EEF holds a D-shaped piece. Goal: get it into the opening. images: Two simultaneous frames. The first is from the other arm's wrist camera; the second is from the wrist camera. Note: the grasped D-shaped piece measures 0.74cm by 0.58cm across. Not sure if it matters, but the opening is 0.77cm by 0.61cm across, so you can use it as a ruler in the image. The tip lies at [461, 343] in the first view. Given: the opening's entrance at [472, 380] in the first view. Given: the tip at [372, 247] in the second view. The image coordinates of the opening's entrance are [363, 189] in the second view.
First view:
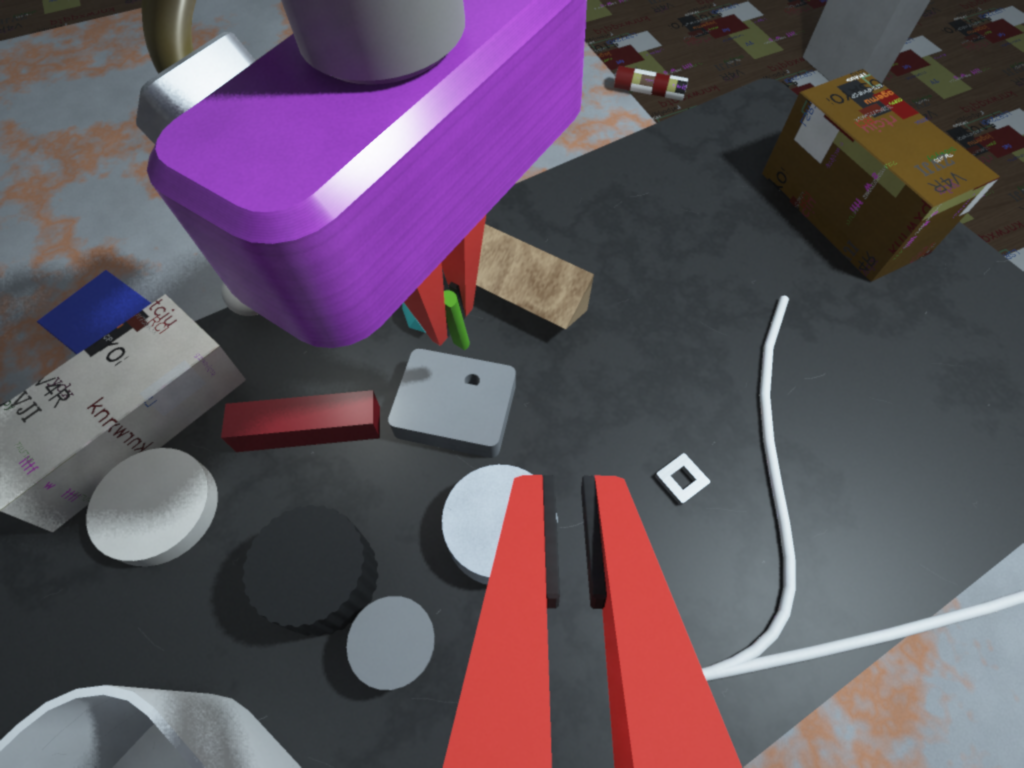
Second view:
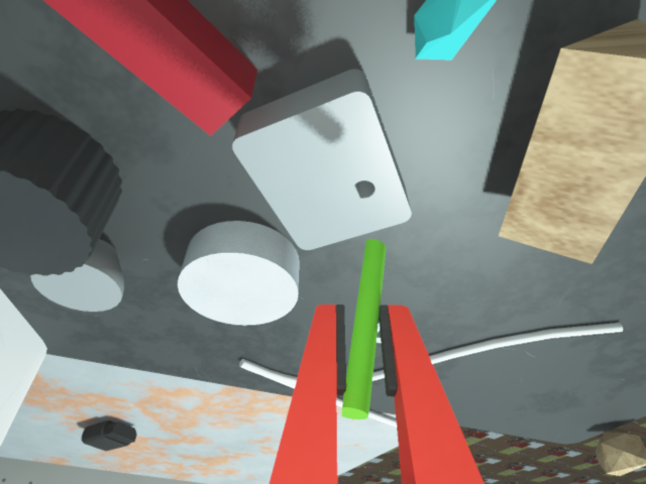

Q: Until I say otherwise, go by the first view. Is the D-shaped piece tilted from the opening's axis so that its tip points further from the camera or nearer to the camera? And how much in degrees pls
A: further, 11°

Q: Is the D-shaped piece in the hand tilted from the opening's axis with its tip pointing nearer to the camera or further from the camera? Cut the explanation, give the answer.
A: further

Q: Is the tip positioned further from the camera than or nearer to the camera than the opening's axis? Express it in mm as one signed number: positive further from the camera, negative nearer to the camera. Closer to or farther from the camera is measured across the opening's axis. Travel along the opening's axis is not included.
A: 2.7

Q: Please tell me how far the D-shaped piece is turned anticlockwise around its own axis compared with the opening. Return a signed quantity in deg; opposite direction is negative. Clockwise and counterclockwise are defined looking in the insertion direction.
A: -22

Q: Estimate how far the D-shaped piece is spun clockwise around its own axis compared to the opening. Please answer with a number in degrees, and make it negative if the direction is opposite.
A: 22
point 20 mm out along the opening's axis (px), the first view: [469, 359]
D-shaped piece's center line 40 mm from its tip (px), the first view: [449, 306]
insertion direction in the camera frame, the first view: [0.00, 0.48, 0.88]
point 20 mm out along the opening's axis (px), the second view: [368, 230]
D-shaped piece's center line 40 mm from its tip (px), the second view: [355, 384]
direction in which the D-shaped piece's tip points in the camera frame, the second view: [0.17, -0.76, 0.62]
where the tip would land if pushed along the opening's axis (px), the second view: [364, 180]
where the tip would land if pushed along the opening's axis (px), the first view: [465, 376]
